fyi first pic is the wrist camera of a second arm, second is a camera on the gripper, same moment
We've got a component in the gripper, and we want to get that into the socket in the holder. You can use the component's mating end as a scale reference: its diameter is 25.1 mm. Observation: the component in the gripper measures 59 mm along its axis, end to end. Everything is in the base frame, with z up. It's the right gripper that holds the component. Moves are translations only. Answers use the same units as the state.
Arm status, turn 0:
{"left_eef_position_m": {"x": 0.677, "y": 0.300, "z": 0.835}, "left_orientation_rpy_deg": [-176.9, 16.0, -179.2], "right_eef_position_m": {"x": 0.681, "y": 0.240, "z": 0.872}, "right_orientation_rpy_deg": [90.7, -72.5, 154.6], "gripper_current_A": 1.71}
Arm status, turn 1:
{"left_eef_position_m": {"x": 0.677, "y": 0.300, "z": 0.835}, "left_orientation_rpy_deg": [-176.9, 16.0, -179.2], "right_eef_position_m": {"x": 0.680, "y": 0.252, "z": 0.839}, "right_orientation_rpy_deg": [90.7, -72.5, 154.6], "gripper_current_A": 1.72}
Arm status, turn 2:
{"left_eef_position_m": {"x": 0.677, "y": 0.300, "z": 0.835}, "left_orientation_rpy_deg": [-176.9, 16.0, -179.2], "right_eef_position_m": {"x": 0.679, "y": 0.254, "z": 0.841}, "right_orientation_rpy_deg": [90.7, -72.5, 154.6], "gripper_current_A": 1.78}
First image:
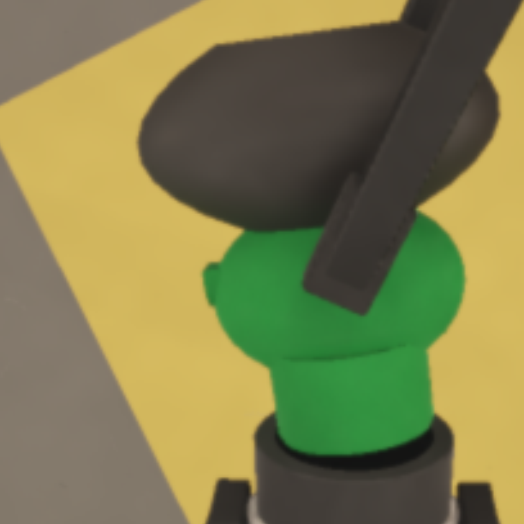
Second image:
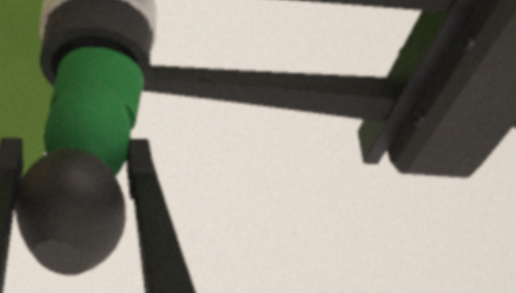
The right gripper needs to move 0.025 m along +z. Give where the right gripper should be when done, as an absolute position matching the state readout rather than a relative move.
{"x": 0.679, "y": 0.254, "z": 0.866}
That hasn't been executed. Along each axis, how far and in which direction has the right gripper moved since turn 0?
{"x": -0.002, "y": 0.014, "z": -0.031}
